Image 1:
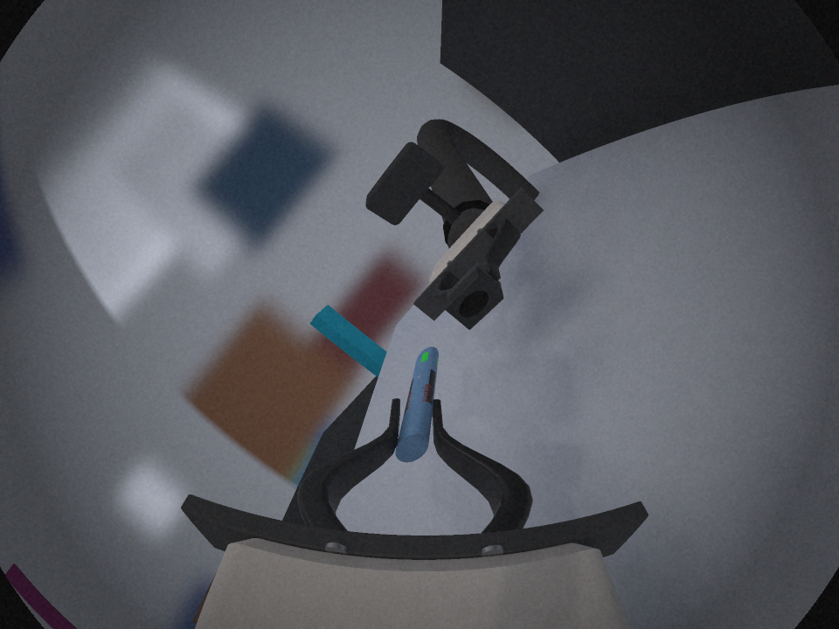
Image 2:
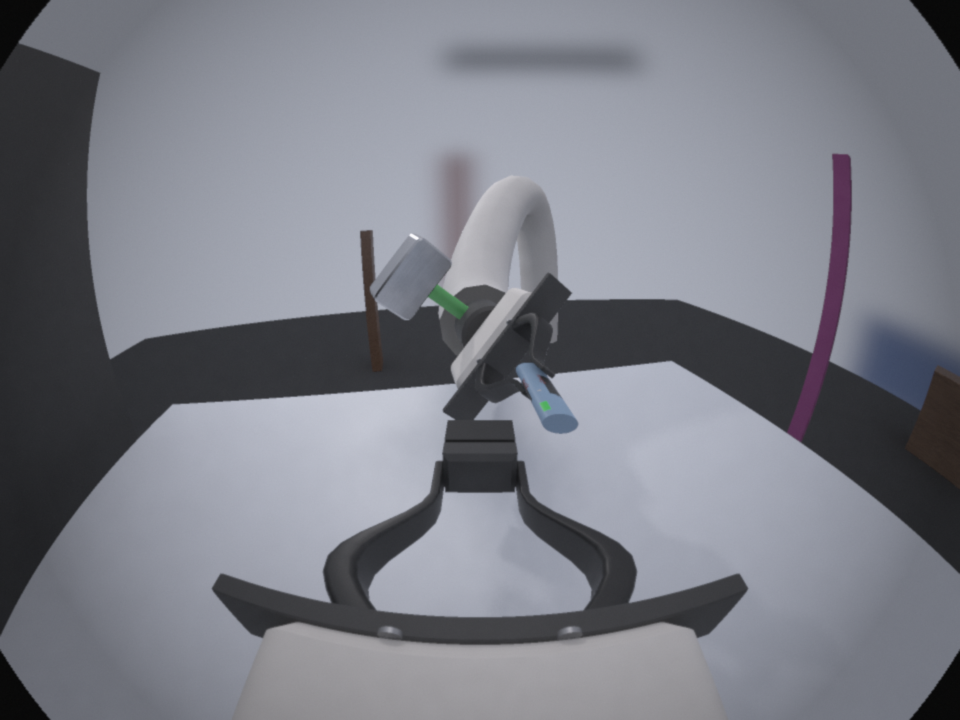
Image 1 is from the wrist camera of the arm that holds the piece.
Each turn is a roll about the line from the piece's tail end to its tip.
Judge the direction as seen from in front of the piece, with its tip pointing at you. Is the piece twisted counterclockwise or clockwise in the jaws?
Counterclockwise
